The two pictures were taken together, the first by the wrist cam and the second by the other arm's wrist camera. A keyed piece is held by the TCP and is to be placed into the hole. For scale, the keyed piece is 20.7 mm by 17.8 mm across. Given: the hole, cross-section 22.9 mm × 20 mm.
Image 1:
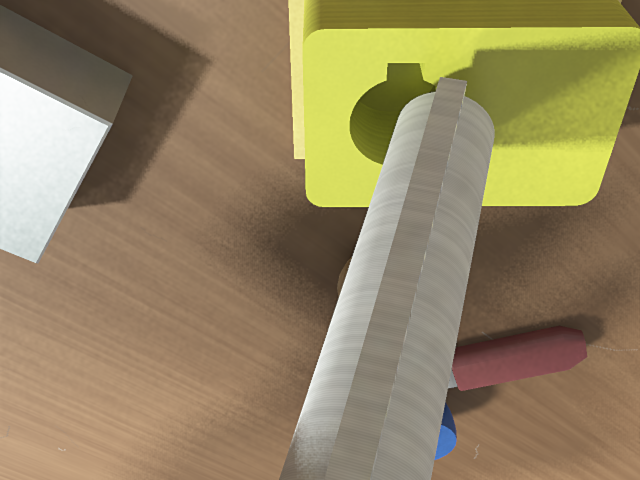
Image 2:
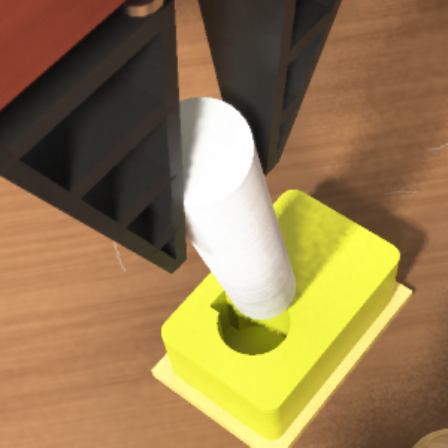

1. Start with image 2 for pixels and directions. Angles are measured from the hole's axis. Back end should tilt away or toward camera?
away
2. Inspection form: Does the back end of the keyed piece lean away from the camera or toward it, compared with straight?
The back end leans 17° toward the camera.
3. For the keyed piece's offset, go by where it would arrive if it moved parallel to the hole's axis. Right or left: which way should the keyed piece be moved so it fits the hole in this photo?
left
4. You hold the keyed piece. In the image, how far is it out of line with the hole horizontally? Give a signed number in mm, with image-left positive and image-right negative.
-3.3 mm
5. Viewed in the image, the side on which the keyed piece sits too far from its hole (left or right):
Right
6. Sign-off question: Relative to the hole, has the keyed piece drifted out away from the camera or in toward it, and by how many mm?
Out away from the camera, 6.9 mm
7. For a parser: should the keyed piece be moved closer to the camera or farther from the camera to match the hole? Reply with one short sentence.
It should be moved closer to the camera.
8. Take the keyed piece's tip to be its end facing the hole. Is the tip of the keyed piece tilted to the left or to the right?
The tip is tilted to the right.
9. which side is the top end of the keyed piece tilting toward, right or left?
left
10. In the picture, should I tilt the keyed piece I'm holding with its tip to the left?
Yes
